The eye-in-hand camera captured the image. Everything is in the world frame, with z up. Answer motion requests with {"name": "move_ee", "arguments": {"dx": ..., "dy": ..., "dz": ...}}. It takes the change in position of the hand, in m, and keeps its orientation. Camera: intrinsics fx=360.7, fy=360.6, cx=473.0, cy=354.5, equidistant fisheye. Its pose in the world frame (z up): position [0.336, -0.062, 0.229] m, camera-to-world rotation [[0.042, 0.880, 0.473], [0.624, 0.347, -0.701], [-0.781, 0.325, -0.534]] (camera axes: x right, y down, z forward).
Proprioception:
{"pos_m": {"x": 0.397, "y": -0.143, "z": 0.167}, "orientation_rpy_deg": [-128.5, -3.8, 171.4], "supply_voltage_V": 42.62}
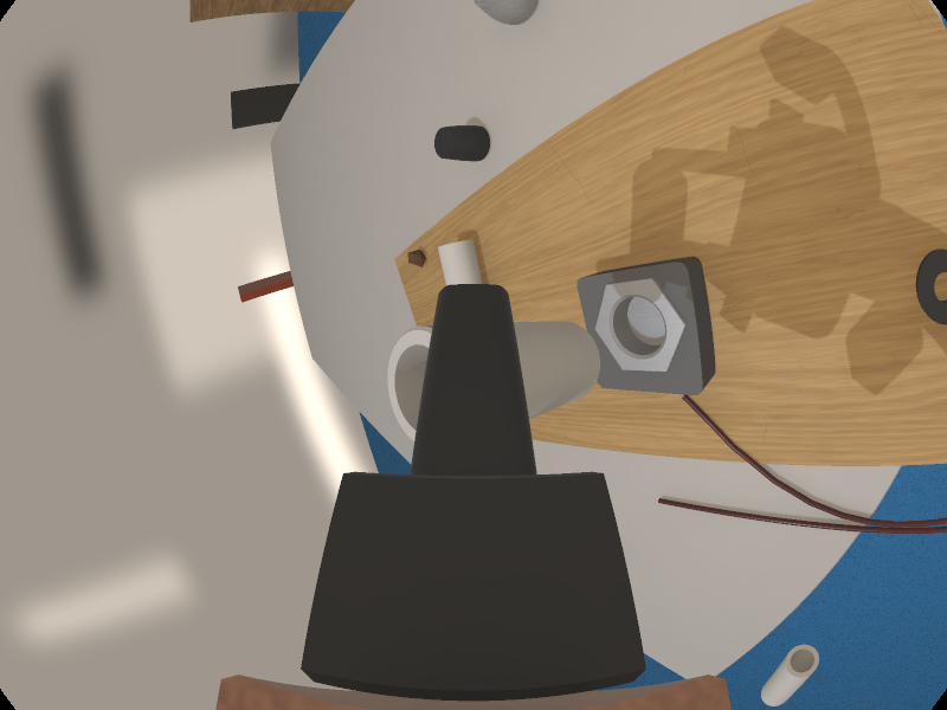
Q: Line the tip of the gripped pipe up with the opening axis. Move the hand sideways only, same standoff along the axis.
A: {"name": "move_ee", "arguments": {"dx": 0.008, "dy": -0.004, "dz": 0.000}}

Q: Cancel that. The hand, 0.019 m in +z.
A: {"name": "move_ee", "arguments": {"dx": 0.000, "dy": 0.000, "dz": 0.019}}
